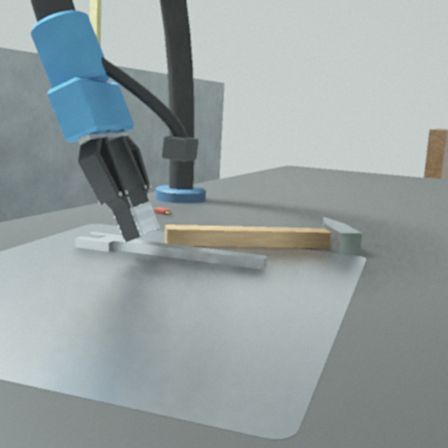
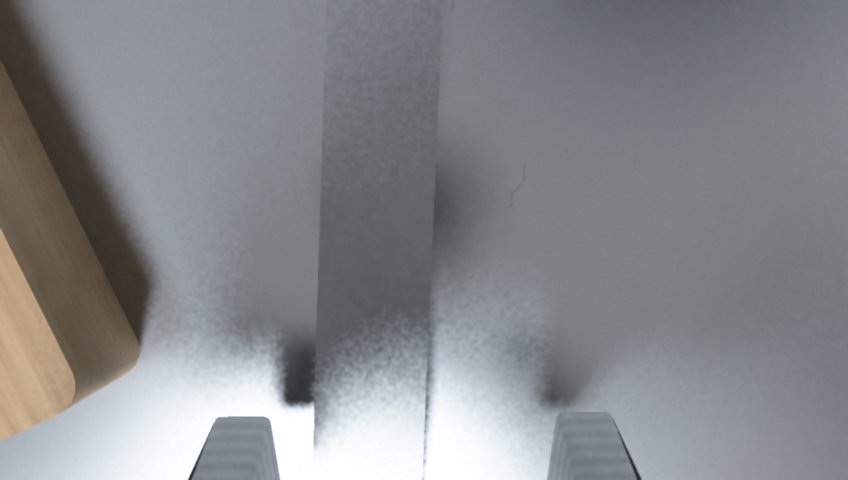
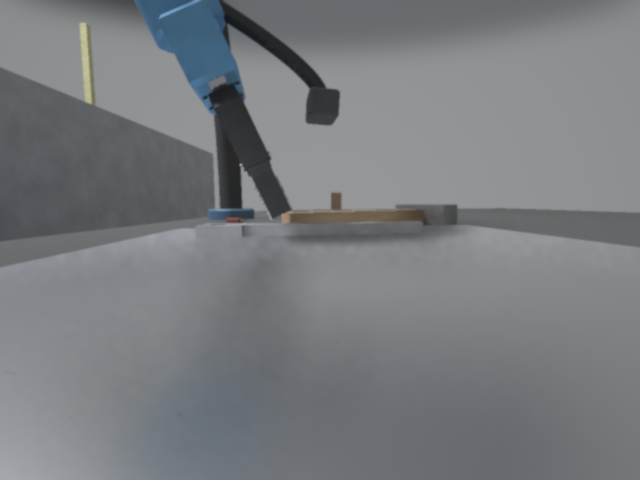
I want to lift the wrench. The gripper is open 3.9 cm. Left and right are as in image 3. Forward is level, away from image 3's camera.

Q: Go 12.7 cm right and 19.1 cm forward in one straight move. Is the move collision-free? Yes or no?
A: No
